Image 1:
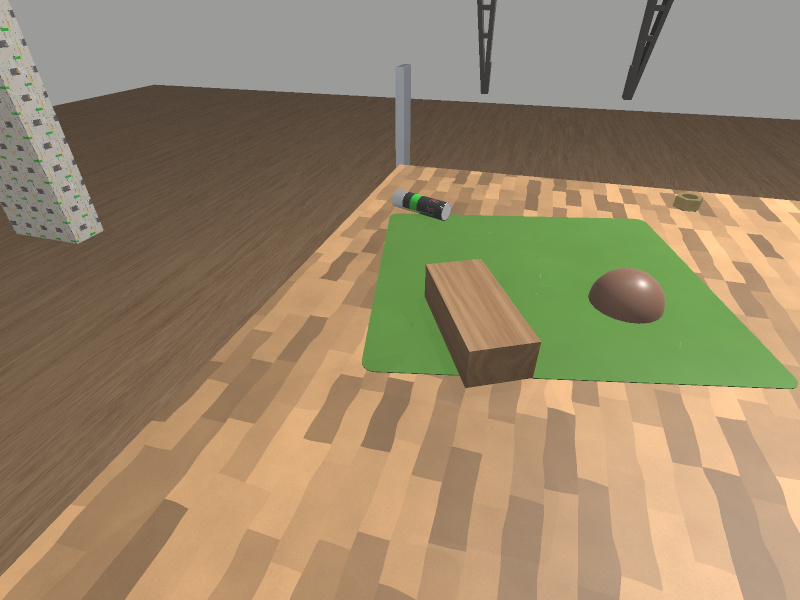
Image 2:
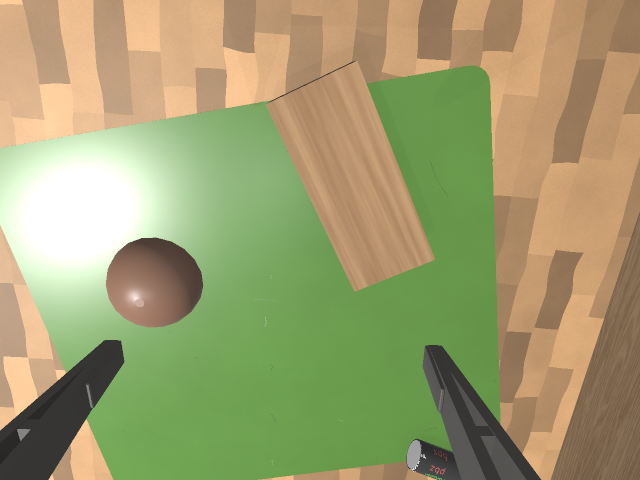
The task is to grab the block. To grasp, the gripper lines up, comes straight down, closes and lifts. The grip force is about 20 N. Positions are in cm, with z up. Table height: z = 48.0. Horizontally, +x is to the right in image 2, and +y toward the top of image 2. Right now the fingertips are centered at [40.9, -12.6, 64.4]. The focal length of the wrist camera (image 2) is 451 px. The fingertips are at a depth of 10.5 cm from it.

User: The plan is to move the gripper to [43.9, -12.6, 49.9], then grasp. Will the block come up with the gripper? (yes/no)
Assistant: yes

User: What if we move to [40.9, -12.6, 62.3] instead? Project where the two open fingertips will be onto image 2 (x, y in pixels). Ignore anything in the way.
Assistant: [153, 307] and [407, 311]

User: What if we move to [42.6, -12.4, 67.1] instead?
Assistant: [157, 429] and [554, 435]

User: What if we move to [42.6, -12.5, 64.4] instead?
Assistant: [196, 347] and [497, 351]

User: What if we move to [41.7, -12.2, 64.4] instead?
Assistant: [155, 338] and [459, 343]

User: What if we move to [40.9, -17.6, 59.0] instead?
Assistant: [200, 380] and [383, 383]

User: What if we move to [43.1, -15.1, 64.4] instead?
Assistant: [226, 435] and [503, 439]

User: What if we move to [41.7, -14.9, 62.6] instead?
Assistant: [188, 384] and [432, 388]
